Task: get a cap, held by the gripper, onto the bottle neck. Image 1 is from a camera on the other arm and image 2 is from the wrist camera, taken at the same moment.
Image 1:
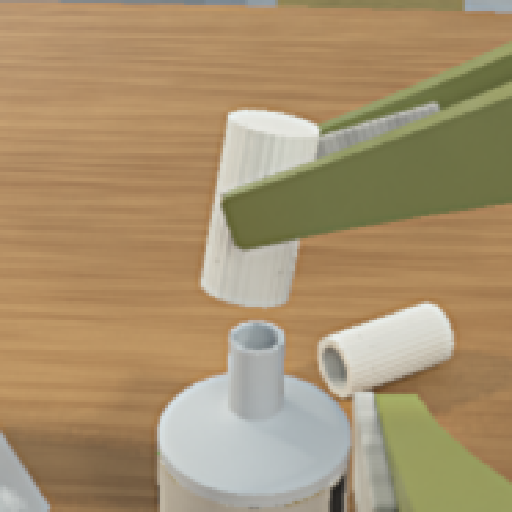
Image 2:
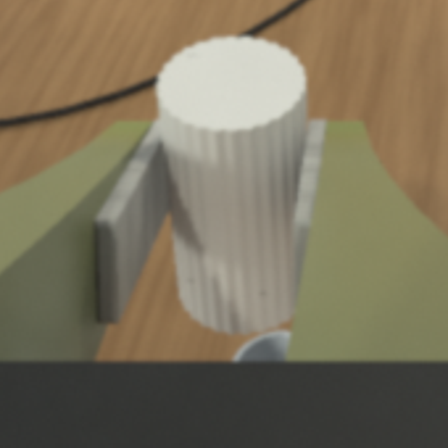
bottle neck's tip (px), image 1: (257, 336)
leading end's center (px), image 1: (244, 290)
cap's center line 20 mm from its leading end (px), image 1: (263, 186)
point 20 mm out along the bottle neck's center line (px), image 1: (259, 245)
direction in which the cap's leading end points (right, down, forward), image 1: [-0.17, 0.93, 0.32]
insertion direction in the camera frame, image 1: [-0.03, 0.84, 0.54]
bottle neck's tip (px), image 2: (269, 359)
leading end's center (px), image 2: (245, 283)
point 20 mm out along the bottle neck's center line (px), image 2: (222, 234)
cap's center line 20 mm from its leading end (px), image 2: (237, 161)
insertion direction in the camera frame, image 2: [0.25, 0.85, 0.46]
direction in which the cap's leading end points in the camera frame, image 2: [0.00, 0.81, 0.59]
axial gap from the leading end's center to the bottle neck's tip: 10.4 mm
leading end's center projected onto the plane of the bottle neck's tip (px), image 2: (269, 345)
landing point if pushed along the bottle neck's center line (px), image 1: (243, 336)

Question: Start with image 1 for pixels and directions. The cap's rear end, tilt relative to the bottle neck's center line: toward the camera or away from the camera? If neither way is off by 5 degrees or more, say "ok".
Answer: away

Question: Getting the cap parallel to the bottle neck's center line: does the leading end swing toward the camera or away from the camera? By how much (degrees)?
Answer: away, 14 degrees

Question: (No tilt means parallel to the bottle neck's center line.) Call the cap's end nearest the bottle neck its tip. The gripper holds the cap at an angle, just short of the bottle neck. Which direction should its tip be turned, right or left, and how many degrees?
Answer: Right, 8 degrees

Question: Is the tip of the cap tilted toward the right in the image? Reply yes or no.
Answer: no

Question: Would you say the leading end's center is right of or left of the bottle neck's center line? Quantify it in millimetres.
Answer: left, 2.4 mm

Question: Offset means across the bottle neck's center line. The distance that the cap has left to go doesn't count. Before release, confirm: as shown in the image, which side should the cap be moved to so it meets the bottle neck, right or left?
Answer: Right

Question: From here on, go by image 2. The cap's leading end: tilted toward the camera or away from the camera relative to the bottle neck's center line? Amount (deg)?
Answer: away, 12 degrees

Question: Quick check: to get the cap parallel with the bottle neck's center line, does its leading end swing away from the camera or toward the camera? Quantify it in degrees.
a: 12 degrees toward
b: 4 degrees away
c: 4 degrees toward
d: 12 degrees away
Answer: a
